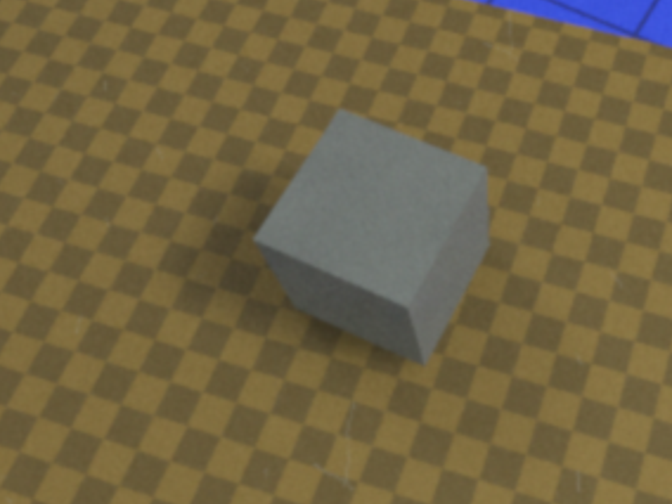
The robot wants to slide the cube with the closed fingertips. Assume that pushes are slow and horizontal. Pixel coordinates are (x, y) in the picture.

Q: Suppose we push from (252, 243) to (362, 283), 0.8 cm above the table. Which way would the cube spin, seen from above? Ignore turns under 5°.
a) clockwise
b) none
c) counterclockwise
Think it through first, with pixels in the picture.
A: In the picture, it goes mostly right.
The center of mass is at (383, 242). Projected to the push's height, it's at (390, 265).
The push's line passes below the center of mass.
Pushing right, below the center of mass, turns it counterclockwise.
Answer: c
